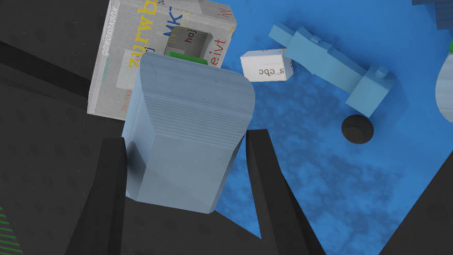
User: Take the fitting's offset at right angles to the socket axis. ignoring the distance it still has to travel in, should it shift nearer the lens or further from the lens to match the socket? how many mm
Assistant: nearer the lens, 3.5 mm
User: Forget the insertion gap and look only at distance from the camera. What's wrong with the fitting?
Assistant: Too far from the camera.
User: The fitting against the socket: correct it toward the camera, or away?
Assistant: toward the camera
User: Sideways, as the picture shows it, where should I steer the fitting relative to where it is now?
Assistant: Further right
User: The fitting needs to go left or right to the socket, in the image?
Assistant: Right
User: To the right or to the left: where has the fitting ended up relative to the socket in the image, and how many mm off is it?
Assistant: To the left, 2.6 mm
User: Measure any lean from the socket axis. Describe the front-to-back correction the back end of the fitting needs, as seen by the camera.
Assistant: Leaning away from the camera
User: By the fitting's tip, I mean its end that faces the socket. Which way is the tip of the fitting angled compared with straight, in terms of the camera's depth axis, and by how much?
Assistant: Away from the camera, 2°
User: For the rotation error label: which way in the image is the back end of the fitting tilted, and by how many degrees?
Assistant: Left, 4°
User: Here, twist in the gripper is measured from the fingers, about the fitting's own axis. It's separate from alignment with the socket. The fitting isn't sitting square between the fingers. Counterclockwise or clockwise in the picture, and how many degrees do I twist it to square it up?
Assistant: Counterclockwise, 18°
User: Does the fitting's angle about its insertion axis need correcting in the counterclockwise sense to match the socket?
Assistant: No.
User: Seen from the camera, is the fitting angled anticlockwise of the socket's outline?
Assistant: Yes
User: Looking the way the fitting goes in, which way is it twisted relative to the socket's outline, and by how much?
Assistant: Counterclockwise, 2°
